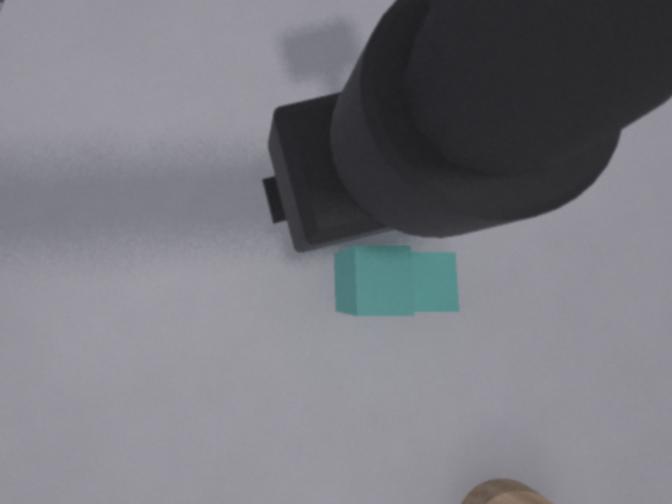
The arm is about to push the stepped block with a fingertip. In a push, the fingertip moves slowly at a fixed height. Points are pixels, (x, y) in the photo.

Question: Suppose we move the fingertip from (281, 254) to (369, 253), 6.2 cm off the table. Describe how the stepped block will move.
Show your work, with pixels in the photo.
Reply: In the photo, it goes mostly right.
The center of mass is at (381, 281). Projected to the push's height, it's at (396, 280).
The push's line passes above the center of mass.
Pushing right, above the center of mass, turns it clockwise.
Answer: It slides, and turns clockwise by about 15° (seen from above).
